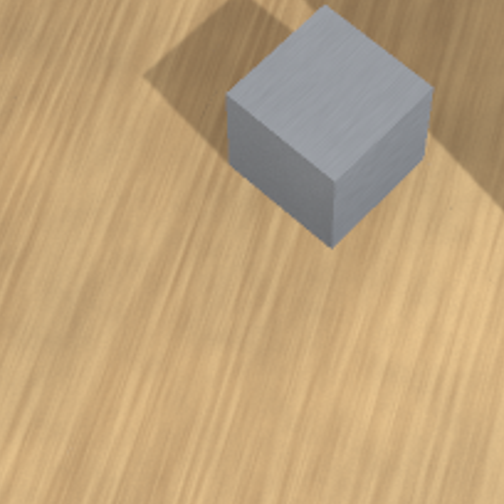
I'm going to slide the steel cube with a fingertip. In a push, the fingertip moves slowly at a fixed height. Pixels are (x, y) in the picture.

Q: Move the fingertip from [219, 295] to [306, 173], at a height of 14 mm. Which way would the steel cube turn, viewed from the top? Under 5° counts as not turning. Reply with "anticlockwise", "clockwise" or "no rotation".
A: no rotation
